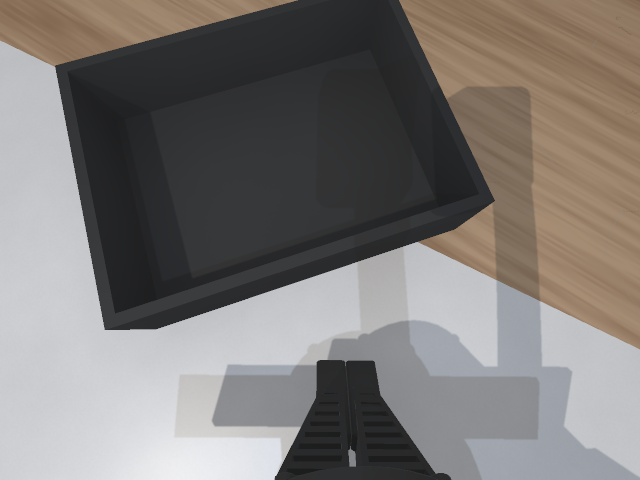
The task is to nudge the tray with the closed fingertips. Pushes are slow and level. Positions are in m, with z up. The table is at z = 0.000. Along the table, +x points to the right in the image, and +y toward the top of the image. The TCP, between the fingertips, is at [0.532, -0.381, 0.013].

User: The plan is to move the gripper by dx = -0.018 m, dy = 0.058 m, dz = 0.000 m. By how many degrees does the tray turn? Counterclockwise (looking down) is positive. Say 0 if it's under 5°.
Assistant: 0
